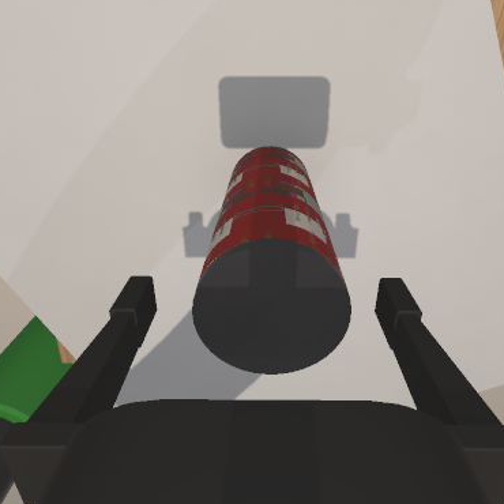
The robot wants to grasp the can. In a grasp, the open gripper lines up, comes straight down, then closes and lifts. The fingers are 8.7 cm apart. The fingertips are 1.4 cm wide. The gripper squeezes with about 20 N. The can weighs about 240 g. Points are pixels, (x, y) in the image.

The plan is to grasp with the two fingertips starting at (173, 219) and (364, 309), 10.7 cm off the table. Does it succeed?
Yes.
